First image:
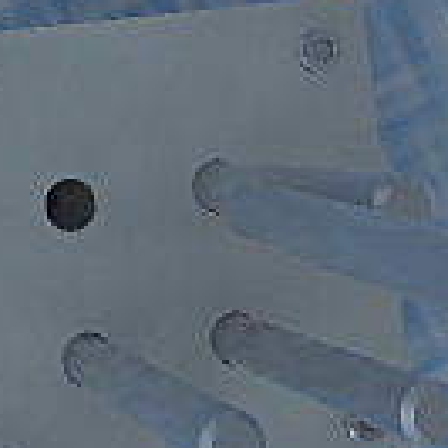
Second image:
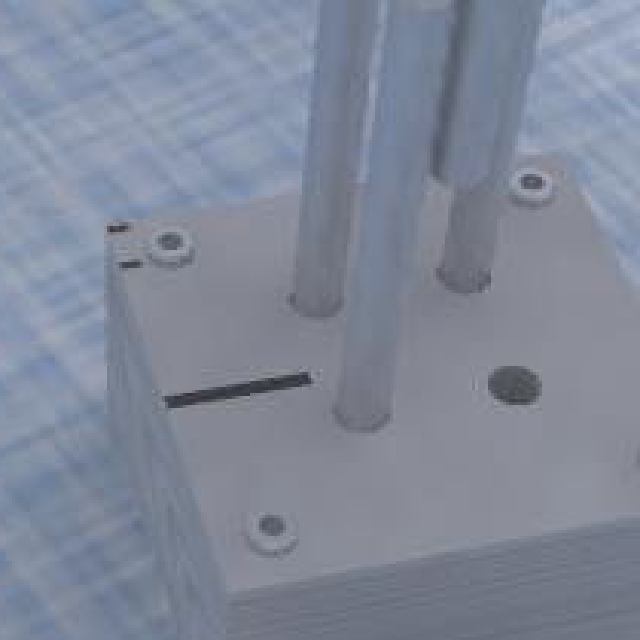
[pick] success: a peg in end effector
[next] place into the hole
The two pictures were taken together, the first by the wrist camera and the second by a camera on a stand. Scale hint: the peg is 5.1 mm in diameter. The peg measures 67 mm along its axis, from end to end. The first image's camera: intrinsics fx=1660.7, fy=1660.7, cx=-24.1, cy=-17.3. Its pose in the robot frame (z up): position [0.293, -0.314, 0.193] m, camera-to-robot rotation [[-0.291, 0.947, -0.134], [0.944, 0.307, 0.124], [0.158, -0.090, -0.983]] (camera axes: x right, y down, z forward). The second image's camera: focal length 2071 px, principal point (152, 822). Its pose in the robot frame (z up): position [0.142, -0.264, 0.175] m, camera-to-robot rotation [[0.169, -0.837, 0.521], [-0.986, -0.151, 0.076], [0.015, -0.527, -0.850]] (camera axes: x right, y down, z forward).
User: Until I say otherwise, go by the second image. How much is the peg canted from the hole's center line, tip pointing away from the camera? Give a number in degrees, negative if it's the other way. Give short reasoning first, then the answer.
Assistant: If it were straight, the peg would be seen about 50° from end-on
It's seen about 53° from end-on
Its tail end leans 53 - 50 = 3° away from the camera, so its tip points toward the camera
So: -3
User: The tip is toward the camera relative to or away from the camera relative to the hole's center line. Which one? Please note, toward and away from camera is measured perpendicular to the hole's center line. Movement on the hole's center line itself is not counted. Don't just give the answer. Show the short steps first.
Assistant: The second image: tip at (456, 175), hole at (515, 385)
The first image: tip at (250, 209), hole at (70, 205)
Let g be the gap along the axis, d the offset away from the second image's camera, and s the offset to the right in the second image
s ≈ -9.0 mm
In the second image it looks 16.2 mm out along the axis: 0.7 g + 0.71 d + 0.02 s = 16.2
In the first image it looks -2.5 mm across the axis (down is positive): 0.99 d - 0.16 s = -2.5
Solving: g = 27.4 mm, d = -4.0 mm
So: toward
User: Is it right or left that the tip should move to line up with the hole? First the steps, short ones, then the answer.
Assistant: Tip at (456, 175), hole at (515, 385)
Gap along the axis ≈ 27.3 mm
Pushed straight in, it lands at (416, 399)
Its miss has a component of 93.7 px left
Scale that way ≈ 10.36 px/mm
Offset = 93.7 / 10.36 = 9.0 mm
So: right
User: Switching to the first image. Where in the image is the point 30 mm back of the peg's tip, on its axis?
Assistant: (384, 250)
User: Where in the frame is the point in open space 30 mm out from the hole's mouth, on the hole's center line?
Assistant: (147, 219)
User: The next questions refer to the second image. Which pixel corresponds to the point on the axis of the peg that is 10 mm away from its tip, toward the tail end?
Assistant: (473, 74)
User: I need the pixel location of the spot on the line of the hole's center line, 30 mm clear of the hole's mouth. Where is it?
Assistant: (572, 136)
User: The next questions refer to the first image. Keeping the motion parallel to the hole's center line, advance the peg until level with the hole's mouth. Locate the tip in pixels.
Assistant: (165, 198)
